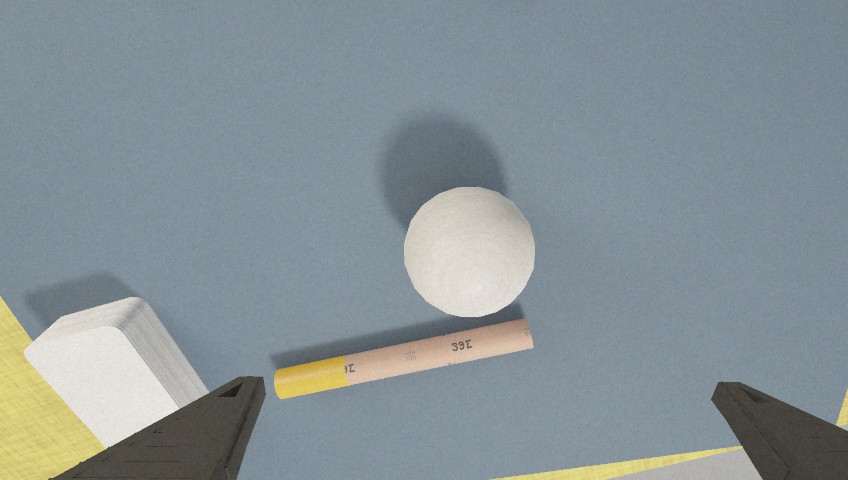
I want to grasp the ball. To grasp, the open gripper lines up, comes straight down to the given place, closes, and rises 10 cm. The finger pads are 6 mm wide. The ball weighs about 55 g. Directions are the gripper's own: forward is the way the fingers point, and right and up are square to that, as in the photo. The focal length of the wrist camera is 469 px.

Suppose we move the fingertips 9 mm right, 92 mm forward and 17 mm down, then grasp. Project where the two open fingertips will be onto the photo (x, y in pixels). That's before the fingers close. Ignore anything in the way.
(352, 255) and (600, 261)

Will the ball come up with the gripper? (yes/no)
yes
